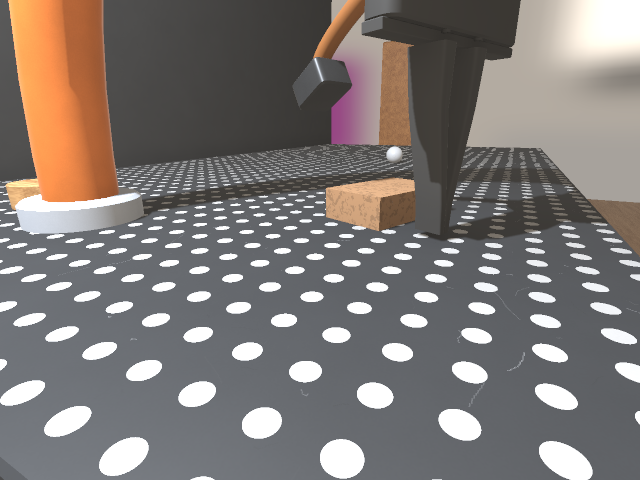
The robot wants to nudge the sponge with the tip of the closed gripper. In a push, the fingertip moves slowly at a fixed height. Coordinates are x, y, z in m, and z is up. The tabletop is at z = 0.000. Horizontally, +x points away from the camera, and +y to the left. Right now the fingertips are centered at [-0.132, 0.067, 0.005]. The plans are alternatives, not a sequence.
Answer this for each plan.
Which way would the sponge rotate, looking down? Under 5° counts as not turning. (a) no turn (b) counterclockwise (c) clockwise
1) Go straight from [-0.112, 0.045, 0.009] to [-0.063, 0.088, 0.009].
a
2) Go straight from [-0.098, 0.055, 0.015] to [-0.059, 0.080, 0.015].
b
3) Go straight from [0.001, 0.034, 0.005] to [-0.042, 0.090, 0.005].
b
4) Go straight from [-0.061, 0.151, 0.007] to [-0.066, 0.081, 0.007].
b
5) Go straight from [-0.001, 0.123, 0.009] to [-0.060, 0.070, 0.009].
c
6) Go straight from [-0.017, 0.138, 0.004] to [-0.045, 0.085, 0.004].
c
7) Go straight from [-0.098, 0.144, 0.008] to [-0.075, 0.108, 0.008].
a
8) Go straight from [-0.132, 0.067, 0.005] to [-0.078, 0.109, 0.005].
c
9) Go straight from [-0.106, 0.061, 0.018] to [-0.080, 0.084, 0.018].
c
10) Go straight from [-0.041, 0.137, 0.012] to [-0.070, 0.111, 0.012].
b
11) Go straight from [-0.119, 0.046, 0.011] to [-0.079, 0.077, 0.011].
a
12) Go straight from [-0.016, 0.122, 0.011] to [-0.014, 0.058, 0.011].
c
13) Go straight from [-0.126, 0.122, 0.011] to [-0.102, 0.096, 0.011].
b
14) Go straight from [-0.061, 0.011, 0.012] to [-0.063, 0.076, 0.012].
b
